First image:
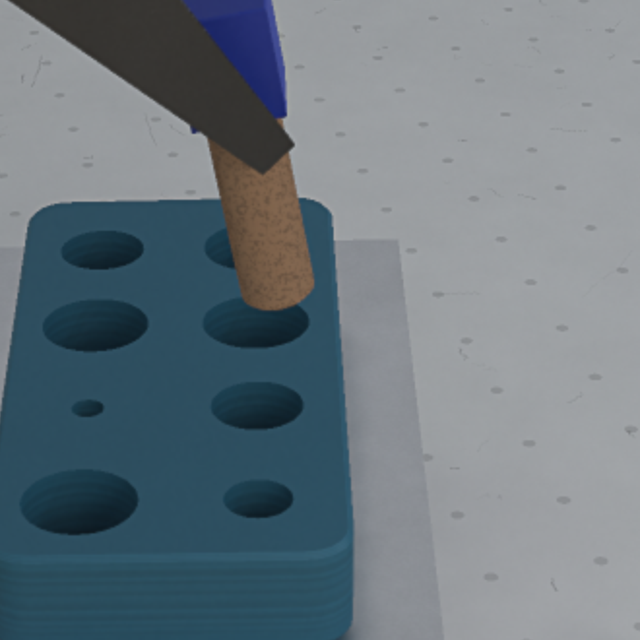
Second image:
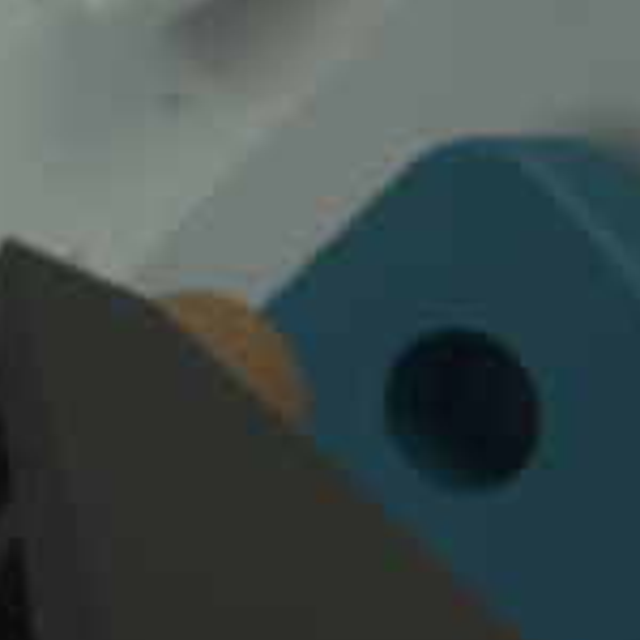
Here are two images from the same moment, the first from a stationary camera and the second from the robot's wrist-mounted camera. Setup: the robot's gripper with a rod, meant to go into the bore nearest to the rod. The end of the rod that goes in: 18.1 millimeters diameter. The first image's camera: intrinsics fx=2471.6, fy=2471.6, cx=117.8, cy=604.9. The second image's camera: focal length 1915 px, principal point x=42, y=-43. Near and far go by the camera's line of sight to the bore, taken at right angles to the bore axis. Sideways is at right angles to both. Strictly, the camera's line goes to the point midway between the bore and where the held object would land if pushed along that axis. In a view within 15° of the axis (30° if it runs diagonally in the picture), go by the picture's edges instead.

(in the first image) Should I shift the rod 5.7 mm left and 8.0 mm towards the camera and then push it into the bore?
Not yet. That move goes the wrong way. Swing the rod's rear end 10 deg right and 5 deg away from the camera, pivoting on its leading end. Shift the rod 5.7 mm left and 8.0 mm away from the camera. Then slide it straight in.
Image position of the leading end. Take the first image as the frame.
x=278, y=291
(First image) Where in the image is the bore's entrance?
x=258, y=498
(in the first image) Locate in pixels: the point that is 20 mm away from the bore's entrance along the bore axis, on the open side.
x=257, y=434
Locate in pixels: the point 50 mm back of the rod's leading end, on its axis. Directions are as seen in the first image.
x=241, y=114
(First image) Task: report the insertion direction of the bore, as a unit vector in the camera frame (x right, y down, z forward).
[0.04, 0.81, 0.58]
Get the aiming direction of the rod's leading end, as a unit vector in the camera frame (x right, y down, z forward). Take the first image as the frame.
[0.21, 0.74, 0.64]
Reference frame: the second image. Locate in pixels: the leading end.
x=203, y=396
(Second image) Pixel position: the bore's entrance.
x=459, y=411
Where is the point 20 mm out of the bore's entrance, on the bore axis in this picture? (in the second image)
x=391, y=435
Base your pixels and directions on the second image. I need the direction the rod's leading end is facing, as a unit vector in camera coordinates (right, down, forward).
[0.38, 0.02, 0.93]
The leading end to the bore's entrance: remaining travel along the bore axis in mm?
65.9 mm
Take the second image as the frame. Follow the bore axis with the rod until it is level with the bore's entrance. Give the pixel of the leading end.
x=477, y=326
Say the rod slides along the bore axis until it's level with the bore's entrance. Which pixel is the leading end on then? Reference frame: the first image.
x=280, y=515
